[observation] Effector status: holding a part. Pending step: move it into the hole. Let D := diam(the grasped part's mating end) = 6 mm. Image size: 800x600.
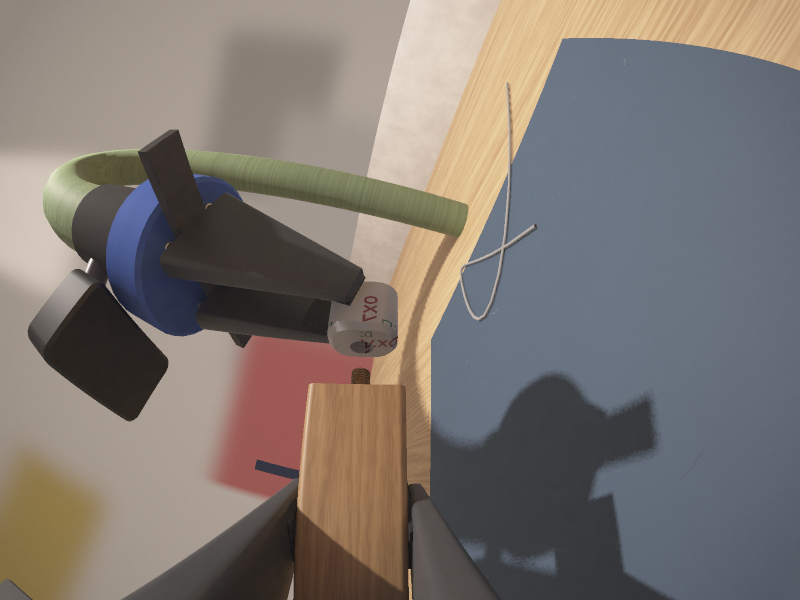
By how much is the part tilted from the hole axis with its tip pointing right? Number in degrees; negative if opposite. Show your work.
Tip at [360, 372]
50 mm back along its center line: [355, 537]
If it were straight, that would be at [353, 538]
The difference has a component of 1.5 px right
At about 4.0 px/mm, that's 1.5 / 4.0 = 0.4 mm
Its tail end leans asin(0.4 / 50) = 0° that way
=> 0
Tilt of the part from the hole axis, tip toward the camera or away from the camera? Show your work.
If it were straight, the part would be seen about 64° from end-on
It's seen about 56° from end-on
Its tail end leans 64 - 56 = 8° toward the camera, so its tip points away from the camera
=> away
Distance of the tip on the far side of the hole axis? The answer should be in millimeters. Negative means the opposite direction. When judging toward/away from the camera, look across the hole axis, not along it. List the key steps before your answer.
Tip at [360, 372], hole at [361, 347]
Gap along the axis ≈ 5.8 mm
Pushed straight in, it lands at [361, 356]
Its miss has a component of 8.9 px away from the camera
Scale that way ≈ 1.58 px/mm
Offset = 8.9 / 1.58 = 5.6 mm
=> +5.6
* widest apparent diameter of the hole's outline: 24 px
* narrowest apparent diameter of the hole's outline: 12 px
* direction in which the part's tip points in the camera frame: [-0.03, -0.69, 0.72]
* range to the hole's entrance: 10.6 cm
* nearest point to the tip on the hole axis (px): [360, 364]
